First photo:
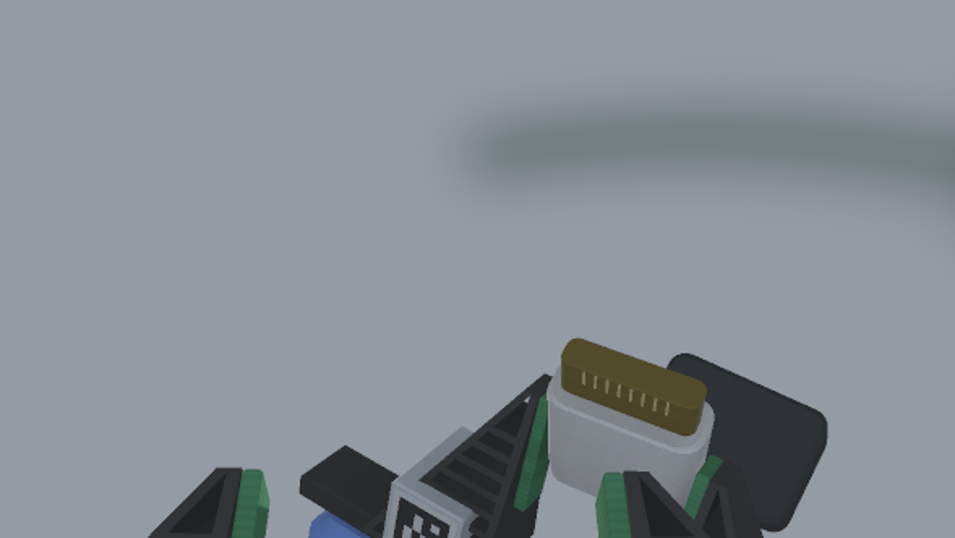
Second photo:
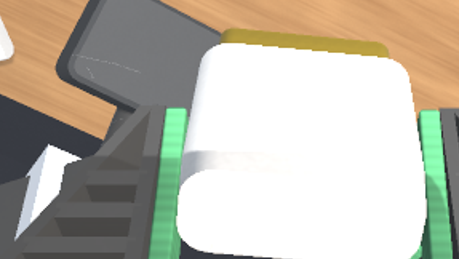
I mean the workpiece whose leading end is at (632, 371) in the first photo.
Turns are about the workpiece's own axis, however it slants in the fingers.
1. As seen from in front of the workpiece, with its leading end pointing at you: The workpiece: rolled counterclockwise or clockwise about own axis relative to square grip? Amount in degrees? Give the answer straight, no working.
6° counterclockwise

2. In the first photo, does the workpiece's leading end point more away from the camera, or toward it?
Toward

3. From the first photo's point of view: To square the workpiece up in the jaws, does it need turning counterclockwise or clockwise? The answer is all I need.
Clockwise
